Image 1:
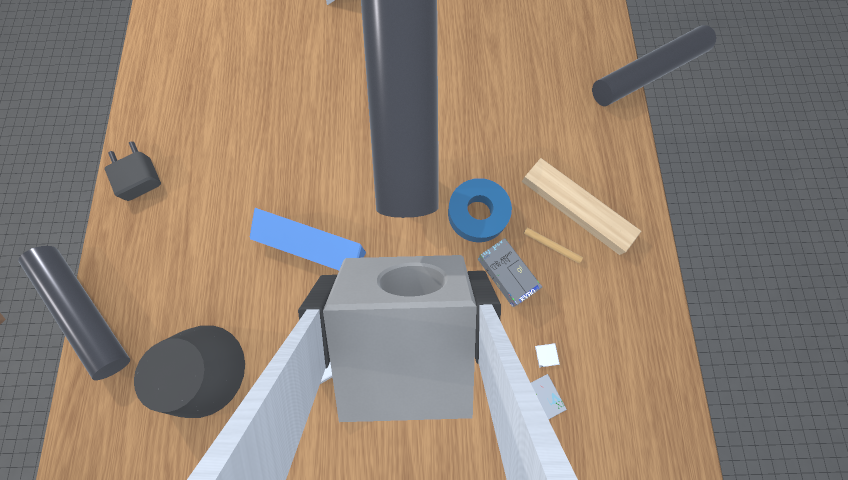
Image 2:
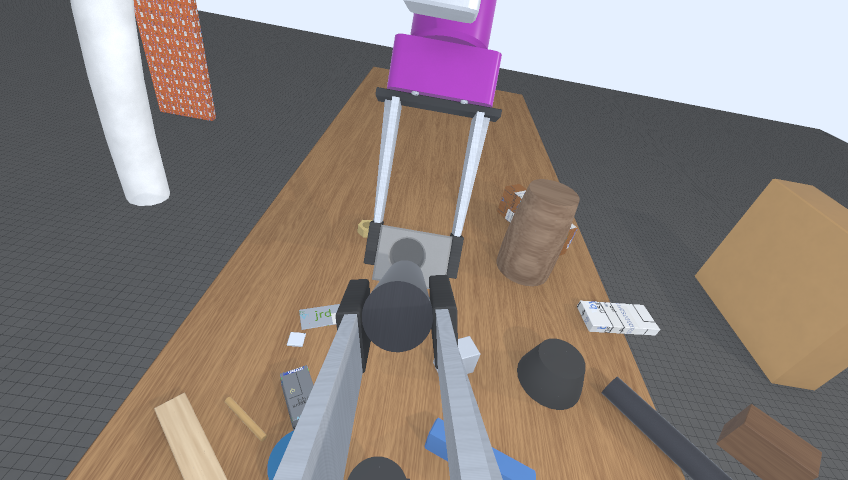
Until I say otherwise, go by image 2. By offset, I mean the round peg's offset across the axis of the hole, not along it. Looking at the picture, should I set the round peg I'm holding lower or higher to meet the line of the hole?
higher
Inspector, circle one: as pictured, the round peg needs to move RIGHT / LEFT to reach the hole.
Right
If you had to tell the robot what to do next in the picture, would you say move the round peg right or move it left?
I'd say move it right.
